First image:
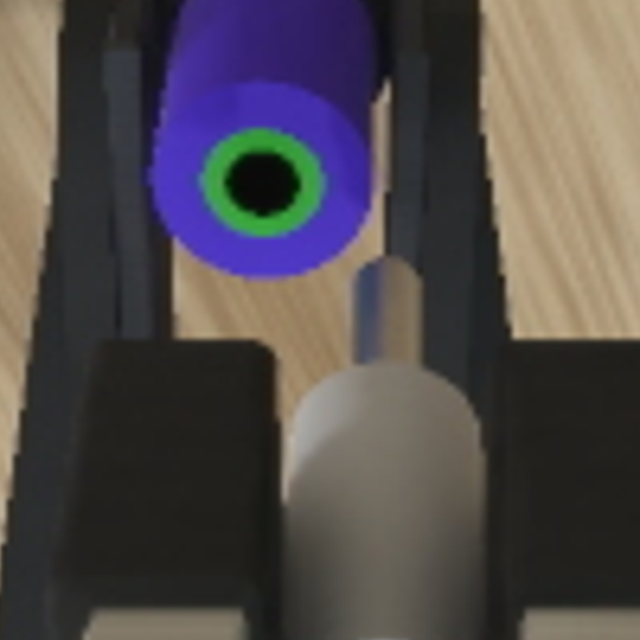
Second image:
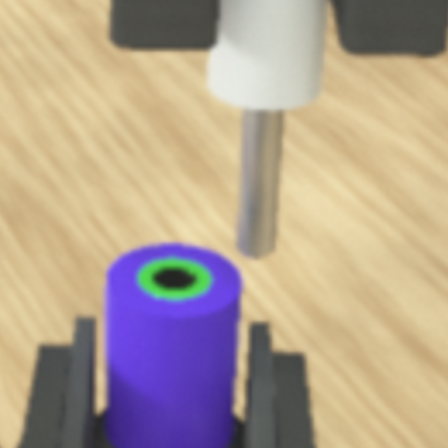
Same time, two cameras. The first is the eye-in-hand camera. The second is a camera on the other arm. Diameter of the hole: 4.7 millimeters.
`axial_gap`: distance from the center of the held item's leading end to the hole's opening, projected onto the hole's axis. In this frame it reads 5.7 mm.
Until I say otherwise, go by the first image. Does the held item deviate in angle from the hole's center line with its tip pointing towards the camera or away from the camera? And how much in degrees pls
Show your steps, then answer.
If it were straight, the held item would be seen about 31° from end-on
It's seen about 30° from end-on
Its tail end leans 31 - 30 = 1° towards the camera, so its tip points away from the camera
So: away, 1°

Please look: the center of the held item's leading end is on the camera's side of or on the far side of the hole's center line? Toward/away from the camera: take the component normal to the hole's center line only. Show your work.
The first image: tip at x=386, y=280, hole at x=262, y=183
The second image: tip at x=255, y=251, hole at x=174, y=278
Let g be the gap along the axis, d the offset away from the first image's camera, and s the offset to the right in the first image
s ≈ 7.9 mm
In the first image it looks 5.1 mm out along the axis: 0.49 g + 0.87 d - 0.05 s = 5.1
In the second image it looks 3.0 mm out along the axis: 0.84 g - 0.55 d - 0.01 s = 3.0
Solving: g = 5.7 mm, d = 3.1 mm
So: far side

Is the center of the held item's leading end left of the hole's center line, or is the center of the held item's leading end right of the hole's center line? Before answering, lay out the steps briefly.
Tip at x=386, y=280, hole at x=262, y=183
Gap along the axis ≈ 5.7 mm
Pushed straight in, it lands at x=386, y=233
Its miss has a component of 125.6 px right
Scale that way ≈ 15.89 px/mm
Offset = 125.6 / 15.89 = 7.9 mm
So: right
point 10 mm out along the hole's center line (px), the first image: x=255, y=266
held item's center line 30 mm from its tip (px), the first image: x=384, y=575
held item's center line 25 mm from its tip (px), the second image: x=269, y=15
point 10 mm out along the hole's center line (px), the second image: x=177, y=194
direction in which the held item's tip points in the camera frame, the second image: [-0.03, 0.86, 0.51]
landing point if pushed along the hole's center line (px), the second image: x=252, y=299

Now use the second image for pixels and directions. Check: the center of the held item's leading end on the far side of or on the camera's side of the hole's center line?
camera's side

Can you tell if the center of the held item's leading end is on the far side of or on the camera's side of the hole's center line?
camera's side
